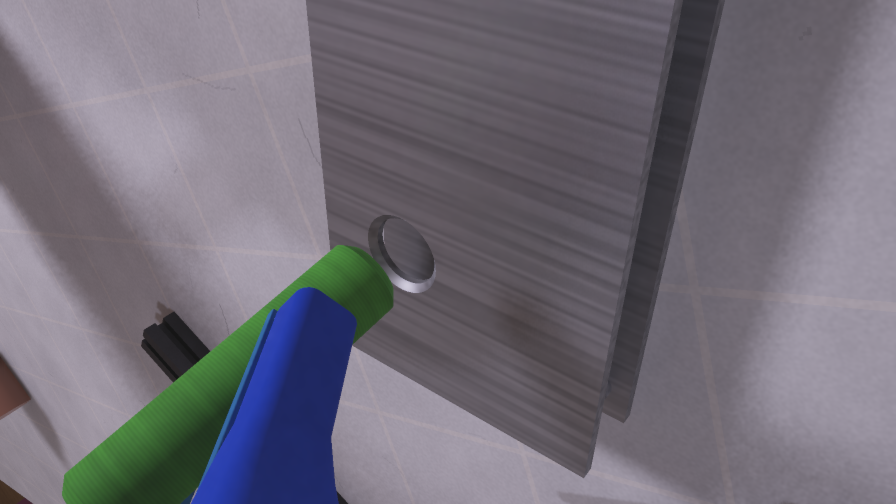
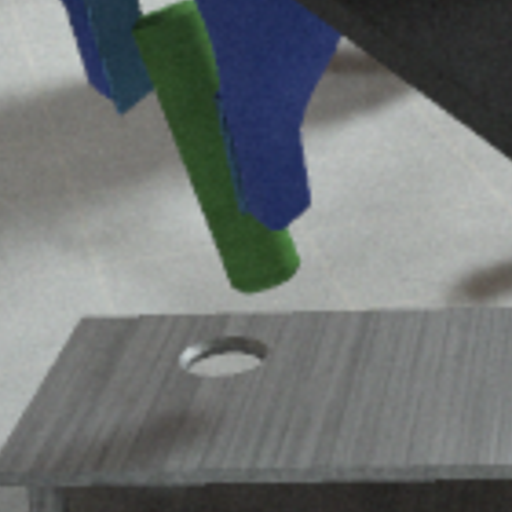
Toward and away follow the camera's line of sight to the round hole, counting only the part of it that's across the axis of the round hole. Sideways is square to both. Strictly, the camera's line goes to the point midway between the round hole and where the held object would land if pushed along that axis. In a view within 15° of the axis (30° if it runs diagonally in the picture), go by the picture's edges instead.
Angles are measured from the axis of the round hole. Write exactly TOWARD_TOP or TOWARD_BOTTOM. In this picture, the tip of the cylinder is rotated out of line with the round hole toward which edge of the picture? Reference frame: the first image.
TOWARD_TOP
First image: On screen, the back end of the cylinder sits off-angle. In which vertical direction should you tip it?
Up
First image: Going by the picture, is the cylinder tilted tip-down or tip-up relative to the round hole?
tip-up
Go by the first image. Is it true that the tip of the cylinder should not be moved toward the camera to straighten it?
Yes
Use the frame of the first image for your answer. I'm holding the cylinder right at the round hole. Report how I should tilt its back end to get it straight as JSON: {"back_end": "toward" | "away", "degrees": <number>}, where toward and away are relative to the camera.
{"back_end": "toward", "degrees": 17}
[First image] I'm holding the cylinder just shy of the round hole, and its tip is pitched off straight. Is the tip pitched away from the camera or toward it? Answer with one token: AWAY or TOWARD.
TOWARD
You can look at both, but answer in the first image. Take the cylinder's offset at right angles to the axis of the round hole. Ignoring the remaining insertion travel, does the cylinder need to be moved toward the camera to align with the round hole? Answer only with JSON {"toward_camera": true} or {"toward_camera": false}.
{"toward_camera": false}
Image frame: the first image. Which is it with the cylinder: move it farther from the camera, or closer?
Move it farther from the camera, 12.5 mm.
